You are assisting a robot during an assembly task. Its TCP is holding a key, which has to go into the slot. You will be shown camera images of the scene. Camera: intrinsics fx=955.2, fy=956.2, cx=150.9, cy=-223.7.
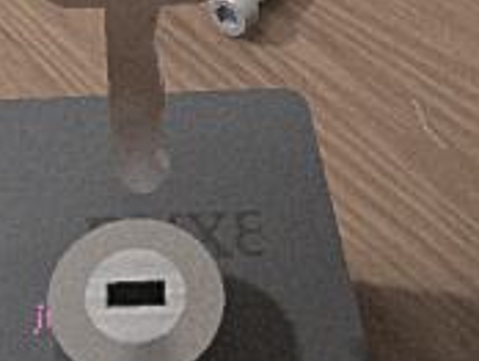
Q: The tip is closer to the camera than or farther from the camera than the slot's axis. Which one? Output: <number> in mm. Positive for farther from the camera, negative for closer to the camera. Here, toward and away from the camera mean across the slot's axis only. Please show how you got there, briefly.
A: Tip at [142, 183], slot at [135, 293]
Gap along the axis ≈ 15.4 mm
Pushed straight in, it lands at [145, 267]
Its miss has a component of 25.8 px farther from the camera
Scale that way ≈ 7.06 px/mm
Offset = 25.8 / 7.06 = 3.7 mm
=> +3.7
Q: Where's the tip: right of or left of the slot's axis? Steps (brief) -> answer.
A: Tip at [142, 183], slot at [135, 293]
Gap along the axis ≈ 15.4 mm
Pushed straight in, it lands at [145, 267]
Its miss has a component of 11.1 px right
Scale that way ≈ 7.75 px/mm
Offset = 11.1 / 7.75 = 1.4 mm
=> Right
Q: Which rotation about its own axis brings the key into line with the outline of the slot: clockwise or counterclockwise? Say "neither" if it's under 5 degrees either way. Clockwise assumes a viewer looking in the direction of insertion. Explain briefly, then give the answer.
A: Across its tip, its midline runs from [133, 183] to [150, 183]
Matched to the slot, that would run from [133, 183] to [150, 183]
So it's rolled about 0°
=> neither
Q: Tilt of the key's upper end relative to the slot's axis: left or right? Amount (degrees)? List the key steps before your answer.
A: Tip at [142, 183]
20 mm back along its center line: [137, 59]
If it were straight, that would be at [137, 59]
The difference has a component of 0.0 px right
At about 8.73 px/mm, that's 0.0 / 8.73 = 0.0 mm
Its upper end leans asin(0.0 / 20) = 0° that way
=> 0 degrees
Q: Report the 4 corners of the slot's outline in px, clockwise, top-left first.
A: [105, 282], [164, 279], [166, 305], [105, 308]
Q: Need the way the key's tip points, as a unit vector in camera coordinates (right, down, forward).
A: [0.02, 0.90, 0.44]
